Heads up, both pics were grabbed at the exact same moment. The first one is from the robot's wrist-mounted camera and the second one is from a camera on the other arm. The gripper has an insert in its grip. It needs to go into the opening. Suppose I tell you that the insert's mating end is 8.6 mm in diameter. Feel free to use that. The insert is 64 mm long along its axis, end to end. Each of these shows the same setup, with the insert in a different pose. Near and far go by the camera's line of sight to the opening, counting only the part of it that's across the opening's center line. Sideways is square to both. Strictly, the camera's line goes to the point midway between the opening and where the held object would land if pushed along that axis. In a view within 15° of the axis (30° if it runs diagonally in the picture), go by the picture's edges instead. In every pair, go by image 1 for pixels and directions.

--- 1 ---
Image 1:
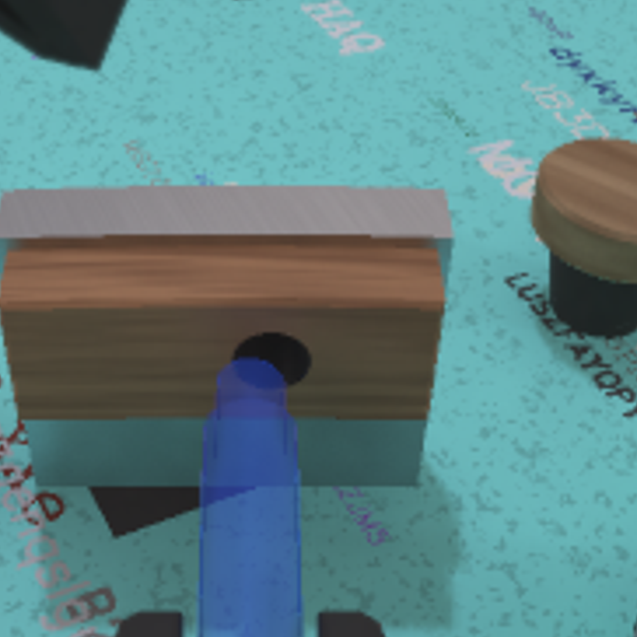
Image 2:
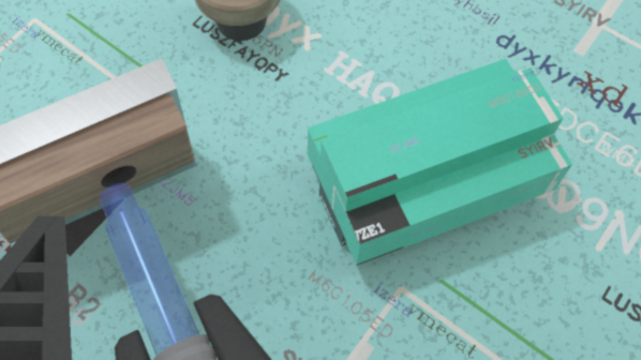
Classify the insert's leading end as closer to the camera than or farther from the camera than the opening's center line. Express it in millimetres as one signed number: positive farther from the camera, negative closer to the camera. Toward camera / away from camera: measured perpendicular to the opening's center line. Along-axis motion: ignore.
0.0
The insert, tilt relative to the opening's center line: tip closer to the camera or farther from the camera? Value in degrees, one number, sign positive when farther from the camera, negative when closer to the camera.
0
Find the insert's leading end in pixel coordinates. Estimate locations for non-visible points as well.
(250, 381)

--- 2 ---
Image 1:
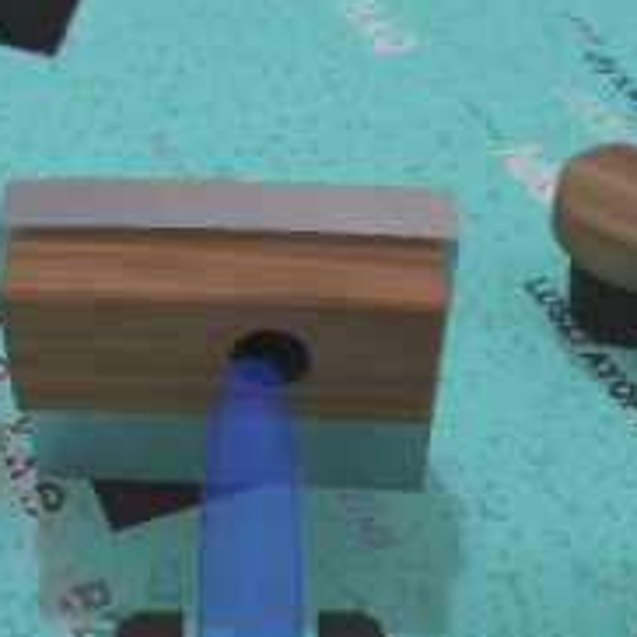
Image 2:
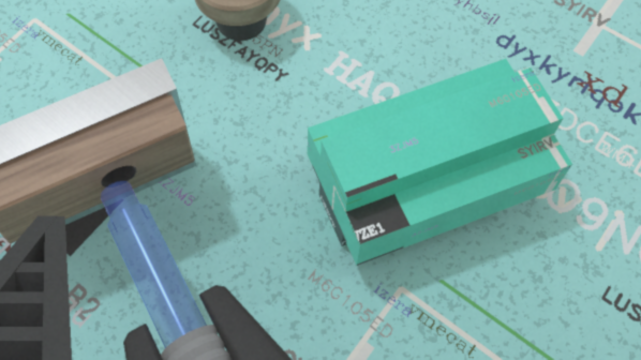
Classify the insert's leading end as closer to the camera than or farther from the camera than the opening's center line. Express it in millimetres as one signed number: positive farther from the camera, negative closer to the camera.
+1.9
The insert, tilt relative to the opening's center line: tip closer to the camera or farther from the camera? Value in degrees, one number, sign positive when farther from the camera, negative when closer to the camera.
0
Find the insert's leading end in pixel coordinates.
(250, 381)

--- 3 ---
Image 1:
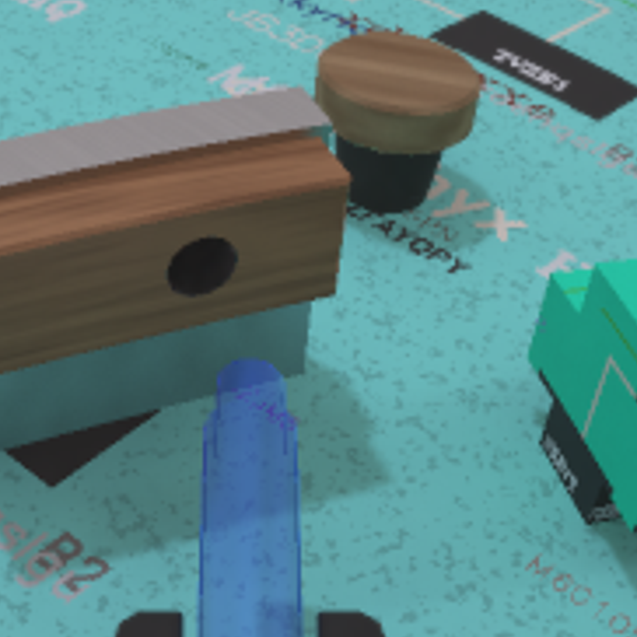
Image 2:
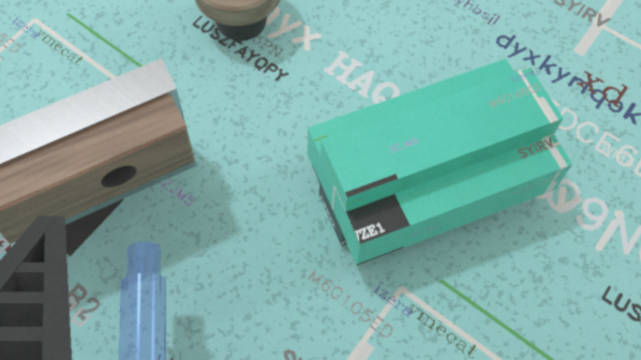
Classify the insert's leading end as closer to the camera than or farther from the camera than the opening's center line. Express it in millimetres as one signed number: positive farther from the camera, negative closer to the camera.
+2.0
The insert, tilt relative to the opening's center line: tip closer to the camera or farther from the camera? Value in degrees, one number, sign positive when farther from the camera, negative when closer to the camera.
+9
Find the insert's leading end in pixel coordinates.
(250, 381)

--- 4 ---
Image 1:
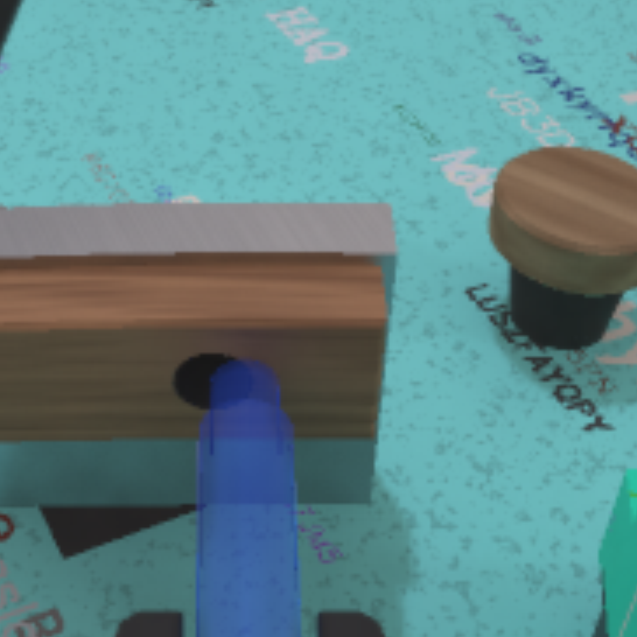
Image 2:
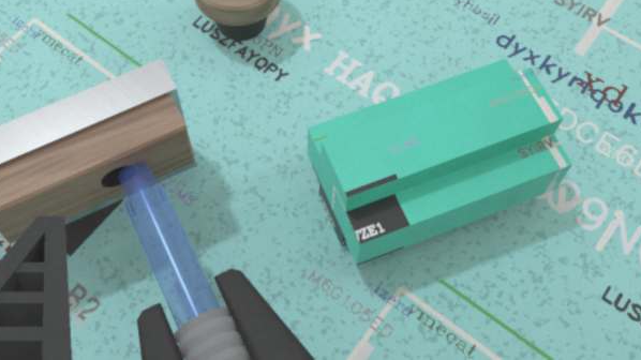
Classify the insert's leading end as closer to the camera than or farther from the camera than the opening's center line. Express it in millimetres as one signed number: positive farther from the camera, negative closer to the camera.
-0.2
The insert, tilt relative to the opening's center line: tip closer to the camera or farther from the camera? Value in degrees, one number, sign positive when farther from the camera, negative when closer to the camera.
0
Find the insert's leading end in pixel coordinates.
(244, 382)

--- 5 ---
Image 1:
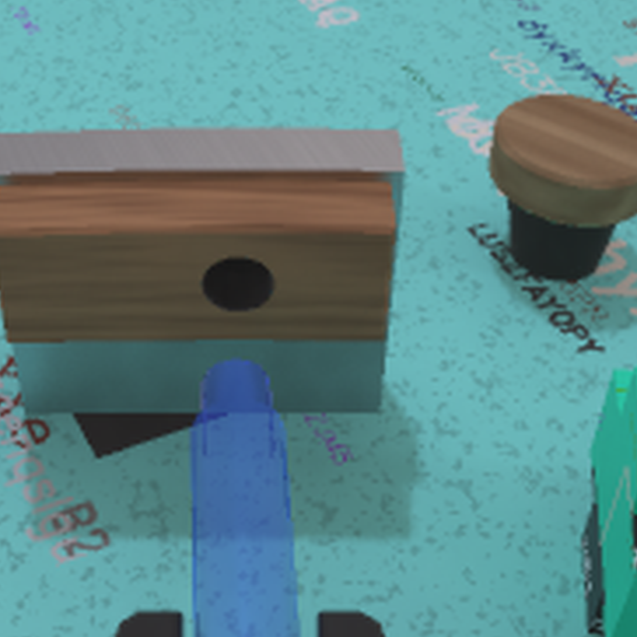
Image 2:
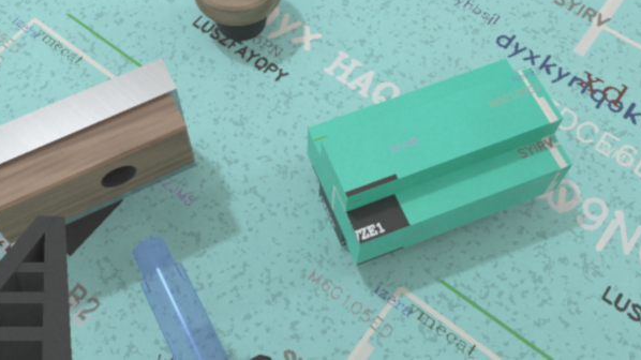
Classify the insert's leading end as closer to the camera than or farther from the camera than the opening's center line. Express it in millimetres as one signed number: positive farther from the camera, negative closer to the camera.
-2.9
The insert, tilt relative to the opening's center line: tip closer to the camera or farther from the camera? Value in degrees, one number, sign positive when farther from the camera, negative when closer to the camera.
0
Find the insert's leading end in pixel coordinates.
(235, 382)
